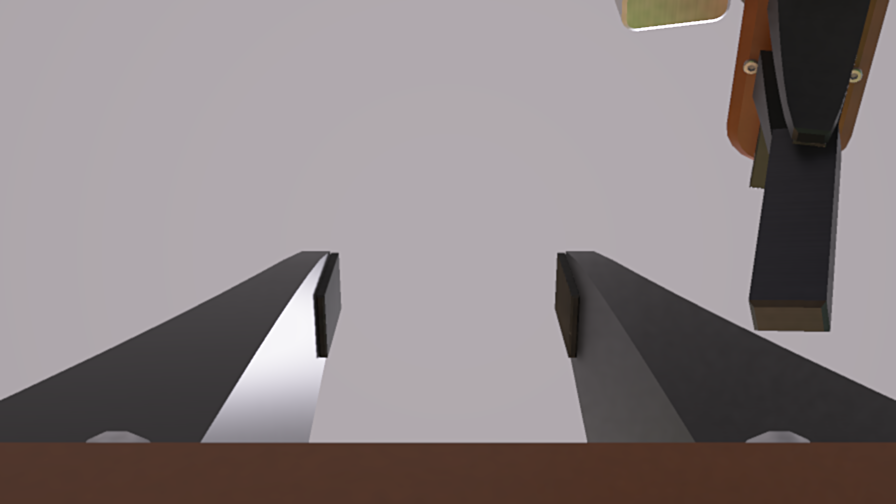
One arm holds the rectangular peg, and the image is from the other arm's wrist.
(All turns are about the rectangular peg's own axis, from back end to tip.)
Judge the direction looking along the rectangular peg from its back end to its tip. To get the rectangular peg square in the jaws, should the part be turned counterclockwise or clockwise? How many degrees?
Counterclockwise, 15 degrees

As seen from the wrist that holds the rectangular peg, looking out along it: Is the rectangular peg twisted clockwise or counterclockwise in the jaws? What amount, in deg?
Clockwise, 15 degrees
